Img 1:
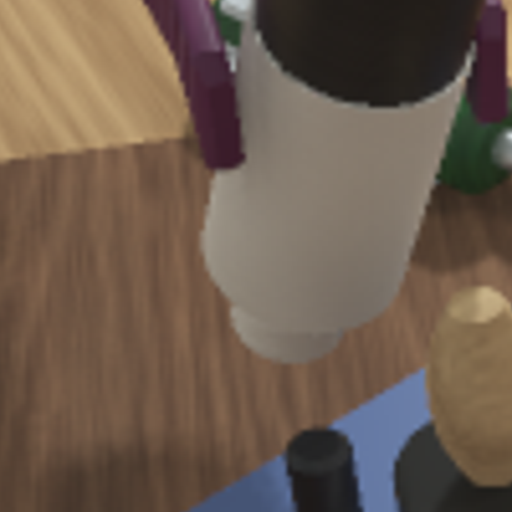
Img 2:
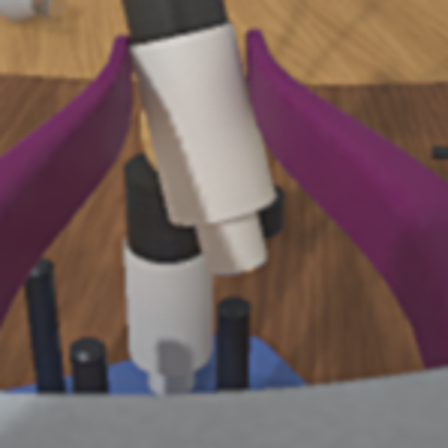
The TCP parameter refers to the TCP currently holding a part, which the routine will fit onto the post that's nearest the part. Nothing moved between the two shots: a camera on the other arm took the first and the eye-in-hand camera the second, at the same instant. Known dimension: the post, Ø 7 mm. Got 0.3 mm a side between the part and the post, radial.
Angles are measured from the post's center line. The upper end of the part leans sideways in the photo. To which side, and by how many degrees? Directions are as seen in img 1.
Right, 14°

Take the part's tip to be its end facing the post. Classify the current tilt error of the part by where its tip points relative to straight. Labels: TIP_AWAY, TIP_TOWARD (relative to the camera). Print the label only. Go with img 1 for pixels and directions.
TIP_AWAY

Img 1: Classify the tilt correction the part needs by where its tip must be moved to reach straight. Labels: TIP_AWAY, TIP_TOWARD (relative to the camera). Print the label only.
TIP_TOWARD

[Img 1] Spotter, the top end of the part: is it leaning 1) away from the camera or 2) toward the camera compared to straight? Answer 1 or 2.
2

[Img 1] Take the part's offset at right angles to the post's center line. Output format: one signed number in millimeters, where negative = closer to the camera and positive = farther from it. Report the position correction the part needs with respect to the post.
-4.8
